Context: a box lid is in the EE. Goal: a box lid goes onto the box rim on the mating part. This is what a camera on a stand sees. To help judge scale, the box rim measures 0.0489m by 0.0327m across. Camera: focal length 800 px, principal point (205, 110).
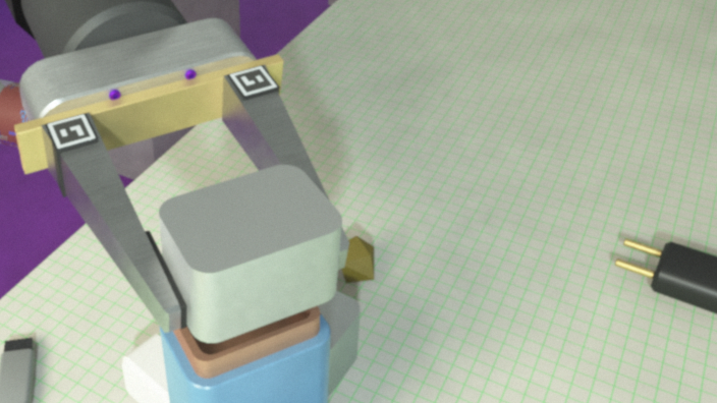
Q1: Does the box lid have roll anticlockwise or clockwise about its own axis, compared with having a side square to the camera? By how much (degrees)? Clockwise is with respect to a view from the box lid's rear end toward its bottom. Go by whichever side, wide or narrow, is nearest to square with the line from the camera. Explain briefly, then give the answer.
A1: Across its bottom, its midline runs from (178, 308) to (316, 259)
Square to the camera, that would run from (172, 282) to (326, 284)
So it's rolled about 26° anticlockwise
Answer: 26 degrees anticlockwise
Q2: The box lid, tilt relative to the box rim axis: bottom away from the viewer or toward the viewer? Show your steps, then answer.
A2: If it were straight, the box lid would be seen about 45° from end-on
It's seen about 43° from end-on
Its rear end leans 45 - 43 = 2° toward the viewer, so its bottom points away from the viewer
Answer: Away
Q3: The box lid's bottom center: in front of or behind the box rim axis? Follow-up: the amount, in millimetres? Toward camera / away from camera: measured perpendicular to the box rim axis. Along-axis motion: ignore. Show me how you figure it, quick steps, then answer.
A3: Bottom at (249, 283), box rim at (243, 308)
Gap along the axis ≈ 10.4 mm
Pushed straight on, it lands at (250, 304)
Its miss has a component of 4.0 px away from the viewer
Scale that way ≈ 2.05 px/mm
Offset = 4.0 / 2.05 = 2.0 mm
Answer: 2.0 mm behind
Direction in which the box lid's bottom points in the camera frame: [0.03, 0.82, 0.57]
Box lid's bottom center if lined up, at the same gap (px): (242, 287)
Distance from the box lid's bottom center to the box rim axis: 3.2 mm
